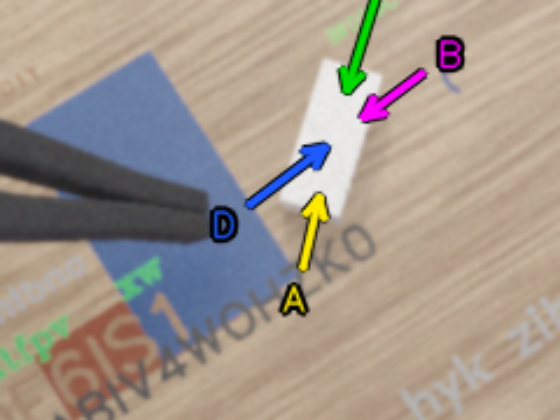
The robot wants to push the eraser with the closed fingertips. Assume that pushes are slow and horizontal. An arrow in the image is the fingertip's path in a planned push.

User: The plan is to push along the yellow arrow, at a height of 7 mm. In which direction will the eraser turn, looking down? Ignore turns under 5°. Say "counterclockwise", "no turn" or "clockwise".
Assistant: no turn
